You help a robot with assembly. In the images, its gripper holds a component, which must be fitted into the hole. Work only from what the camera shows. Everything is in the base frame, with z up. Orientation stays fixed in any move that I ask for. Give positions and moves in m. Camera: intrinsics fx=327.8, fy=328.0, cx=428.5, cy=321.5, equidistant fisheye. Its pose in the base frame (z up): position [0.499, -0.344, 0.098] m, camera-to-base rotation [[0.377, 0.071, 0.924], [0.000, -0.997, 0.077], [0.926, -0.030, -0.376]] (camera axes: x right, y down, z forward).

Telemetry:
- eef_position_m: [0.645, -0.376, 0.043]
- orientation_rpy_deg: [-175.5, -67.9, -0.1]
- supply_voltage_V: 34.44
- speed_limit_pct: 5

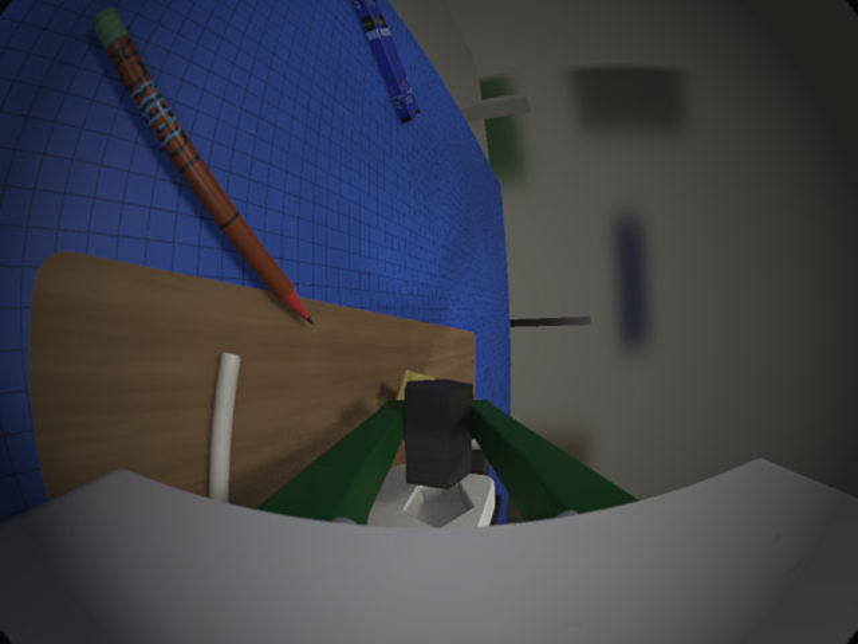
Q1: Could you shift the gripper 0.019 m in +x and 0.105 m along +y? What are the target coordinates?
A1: [0.664, -0.271, 0.043]
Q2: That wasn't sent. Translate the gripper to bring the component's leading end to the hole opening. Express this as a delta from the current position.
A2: [0.000, -0.015, 0.001]
